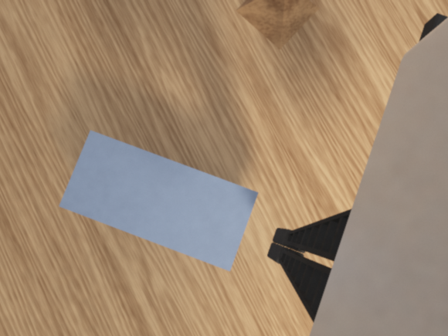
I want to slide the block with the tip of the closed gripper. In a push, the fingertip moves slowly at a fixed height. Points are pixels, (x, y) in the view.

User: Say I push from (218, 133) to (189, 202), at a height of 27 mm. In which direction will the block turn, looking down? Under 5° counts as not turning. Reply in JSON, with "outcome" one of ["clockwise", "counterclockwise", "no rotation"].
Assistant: {"outcome": "clockwise"}
